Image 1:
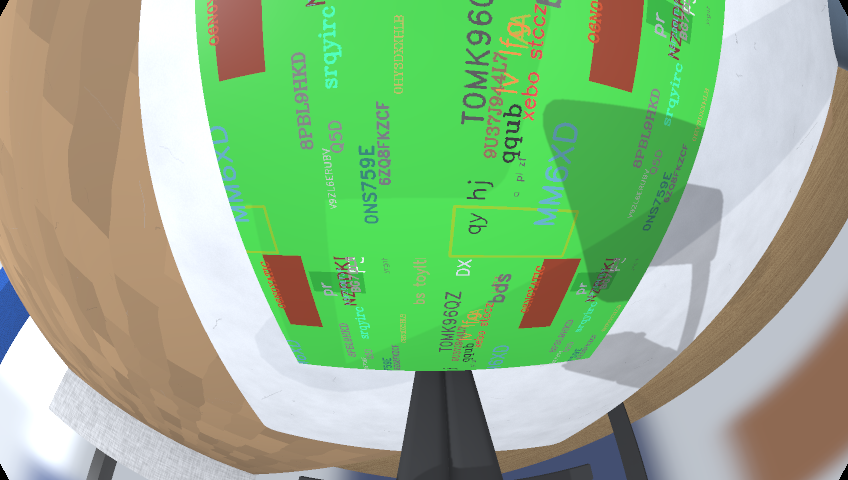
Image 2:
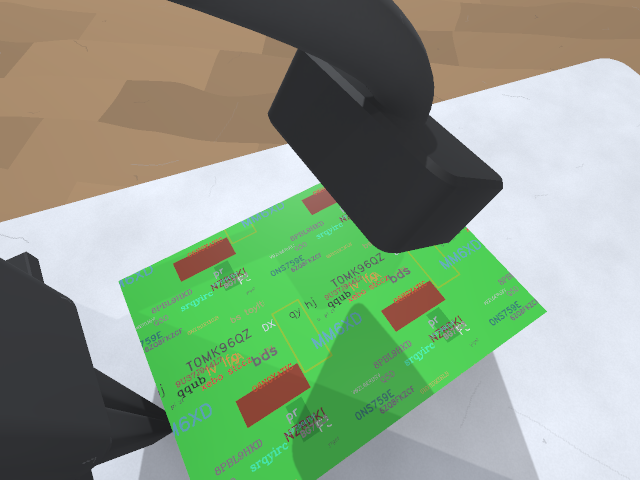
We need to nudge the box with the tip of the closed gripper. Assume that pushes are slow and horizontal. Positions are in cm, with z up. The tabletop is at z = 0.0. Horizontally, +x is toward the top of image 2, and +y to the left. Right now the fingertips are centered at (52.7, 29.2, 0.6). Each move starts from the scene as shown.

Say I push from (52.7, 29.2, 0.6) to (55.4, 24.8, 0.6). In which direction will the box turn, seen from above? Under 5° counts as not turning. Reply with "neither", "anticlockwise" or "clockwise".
neither

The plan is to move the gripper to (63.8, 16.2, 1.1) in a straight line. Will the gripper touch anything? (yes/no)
yes

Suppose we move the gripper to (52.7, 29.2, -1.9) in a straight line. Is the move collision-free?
No

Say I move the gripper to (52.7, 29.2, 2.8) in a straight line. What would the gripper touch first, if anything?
Nothing

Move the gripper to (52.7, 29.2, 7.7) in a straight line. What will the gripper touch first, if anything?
Nothing

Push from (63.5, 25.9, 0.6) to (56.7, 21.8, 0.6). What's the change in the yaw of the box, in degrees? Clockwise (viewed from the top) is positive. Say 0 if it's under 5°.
0
